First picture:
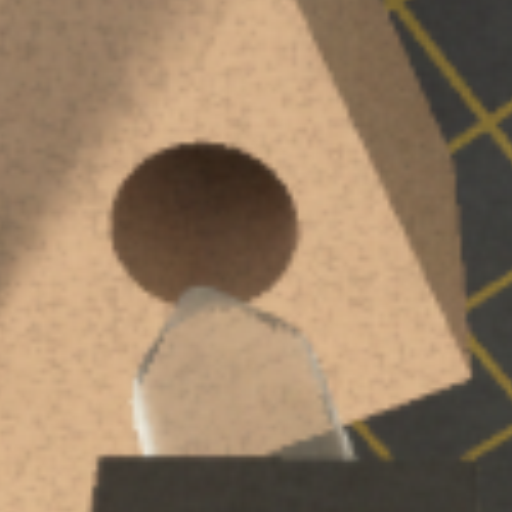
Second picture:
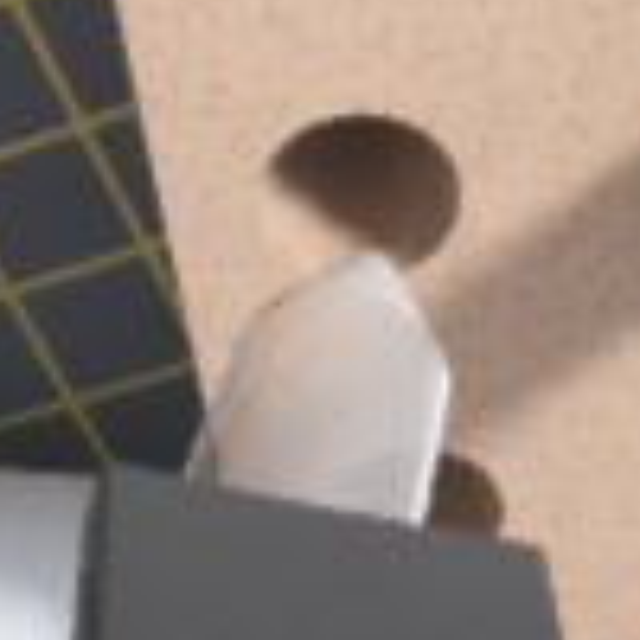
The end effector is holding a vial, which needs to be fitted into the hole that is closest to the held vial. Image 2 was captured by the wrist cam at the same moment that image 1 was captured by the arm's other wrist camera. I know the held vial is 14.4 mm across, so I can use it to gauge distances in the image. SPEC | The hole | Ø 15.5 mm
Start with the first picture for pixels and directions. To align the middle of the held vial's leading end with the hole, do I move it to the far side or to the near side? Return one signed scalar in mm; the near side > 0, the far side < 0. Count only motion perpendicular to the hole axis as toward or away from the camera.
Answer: 0.9
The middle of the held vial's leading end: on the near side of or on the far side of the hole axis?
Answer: far side
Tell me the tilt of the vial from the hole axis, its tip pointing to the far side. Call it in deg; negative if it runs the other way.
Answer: 1
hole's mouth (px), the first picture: [204, 228]
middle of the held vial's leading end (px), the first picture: [200, 306]
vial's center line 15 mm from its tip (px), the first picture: [232, 407]
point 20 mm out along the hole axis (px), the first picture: [194, 358]
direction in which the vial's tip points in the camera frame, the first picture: [-0.19, -0.63, 0.76]
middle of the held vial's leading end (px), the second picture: [367, 272]
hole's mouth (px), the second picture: [359, 200]
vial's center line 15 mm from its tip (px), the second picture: [333, 395]
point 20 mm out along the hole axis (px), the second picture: [370, 362]
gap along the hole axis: 10.7 mm
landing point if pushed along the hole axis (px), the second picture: [361, 189]
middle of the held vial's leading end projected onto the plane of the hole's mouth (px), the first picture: [205, 239]
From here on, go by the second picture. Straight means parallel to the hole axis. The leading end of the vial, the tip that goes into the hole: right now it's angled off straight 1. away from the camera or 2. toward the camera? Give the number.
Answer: 1
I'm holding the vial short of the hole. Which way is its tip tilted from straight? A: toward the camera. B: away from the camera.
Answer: B
